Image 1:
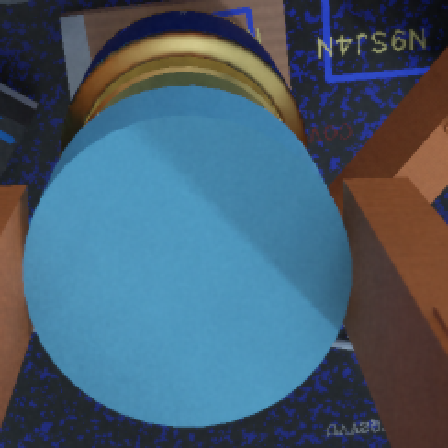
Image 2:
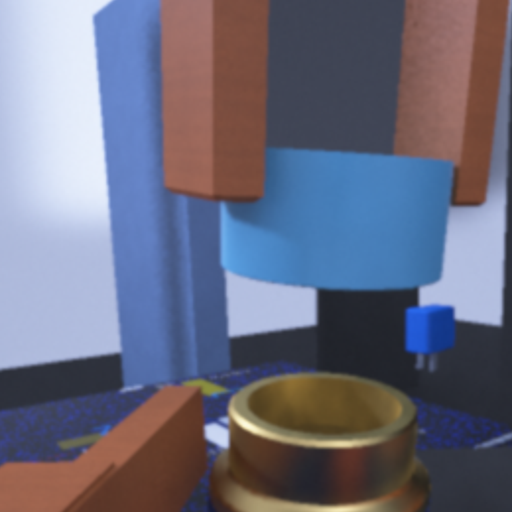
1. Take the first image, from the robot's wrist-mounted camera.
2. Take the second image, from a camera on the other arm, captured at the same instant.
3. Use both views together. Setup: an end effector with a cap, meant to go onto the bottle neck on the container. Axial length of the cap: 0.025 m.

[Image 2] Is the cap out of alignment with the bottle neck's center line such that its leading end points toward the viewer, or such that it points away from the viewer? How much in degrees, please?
0 degrees
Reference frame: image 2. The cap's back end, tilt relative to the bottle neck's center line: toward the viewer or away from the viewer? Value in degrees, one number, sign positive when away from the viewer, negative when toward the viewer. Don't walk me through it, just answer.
0
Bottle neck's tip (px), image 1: (183, 177)
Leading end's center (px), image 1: (185, 225)
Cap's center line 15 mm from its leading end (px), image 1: (185, 254)
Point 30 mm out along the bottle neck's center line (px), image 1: (184, 222)
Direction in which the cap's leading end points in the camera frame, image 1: [0.04, -0.21, 0.98]
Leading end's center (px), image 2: (332, 268)
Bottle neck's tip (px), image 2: (324, 402)
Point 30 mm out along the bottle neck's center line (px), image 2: (331, 278)
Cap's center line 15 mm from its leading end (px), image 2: (336, 200)
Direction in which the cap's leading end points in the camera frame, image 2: [-0.06, 0.96, 0.28]
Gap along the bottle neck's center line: 32 mm
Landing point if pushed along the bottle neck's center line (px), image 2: (325, 402)
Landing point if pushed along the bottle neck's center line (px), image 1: (183, 176)
